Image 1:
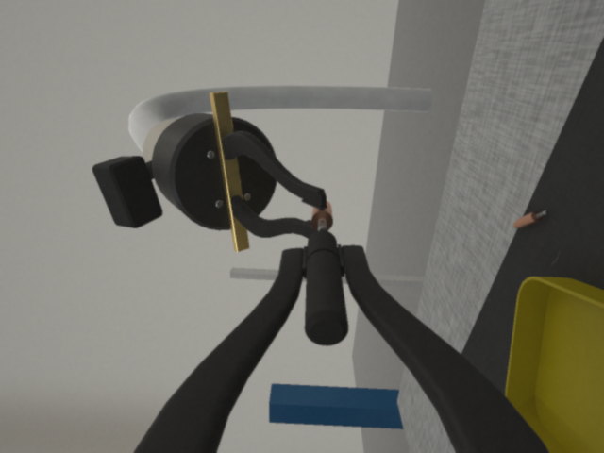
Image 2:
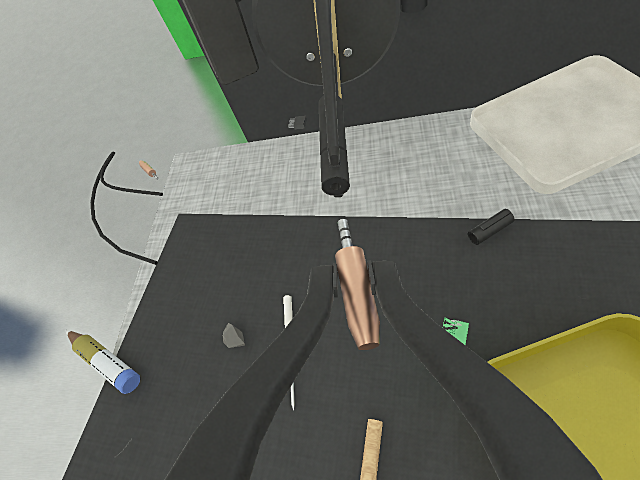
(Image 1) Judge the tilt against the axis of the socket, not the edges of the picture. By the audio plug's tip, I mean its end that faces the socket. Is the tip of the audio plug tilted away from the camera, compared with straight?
No
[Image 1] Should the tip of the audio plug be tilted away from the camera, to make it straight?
Yes
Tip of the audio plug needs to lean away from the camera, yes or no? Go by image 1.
Yes
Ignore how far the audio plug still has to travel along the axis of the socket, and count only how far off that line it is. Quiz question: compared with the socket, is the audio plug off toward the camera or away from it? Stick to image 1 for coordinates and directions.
Away from it
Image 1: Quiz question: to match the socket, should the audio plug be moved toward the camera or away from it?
Toward it
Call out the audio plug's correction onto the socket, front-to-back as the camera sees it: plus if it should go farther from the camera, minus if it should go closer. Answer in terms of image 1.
-2 mm
